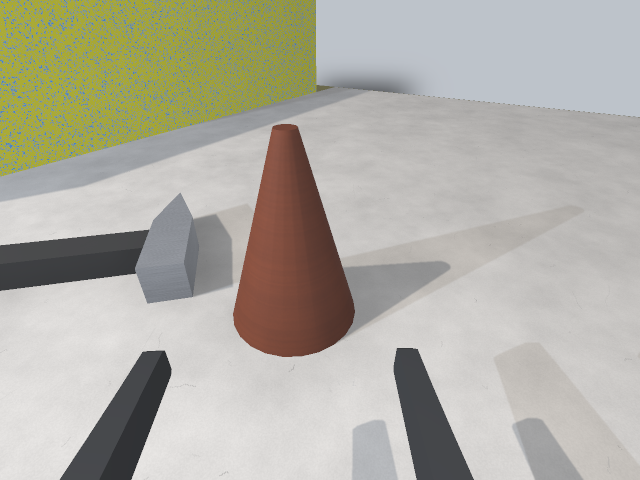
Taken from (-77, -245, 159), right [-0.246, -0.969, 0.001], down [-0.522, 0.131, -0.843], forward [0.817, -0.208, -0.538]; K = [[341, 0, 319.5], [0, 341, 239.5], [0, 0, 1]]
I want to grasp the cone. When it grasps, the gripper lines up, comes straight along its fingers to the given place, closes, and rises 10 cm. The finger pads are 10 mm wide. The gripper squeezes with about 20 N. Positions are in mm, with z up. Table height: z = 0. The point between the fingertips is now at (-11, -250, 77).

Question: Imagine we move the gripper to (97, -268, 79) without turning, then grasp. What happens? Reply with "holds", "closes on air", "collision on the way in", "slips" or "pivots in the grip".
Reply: holds
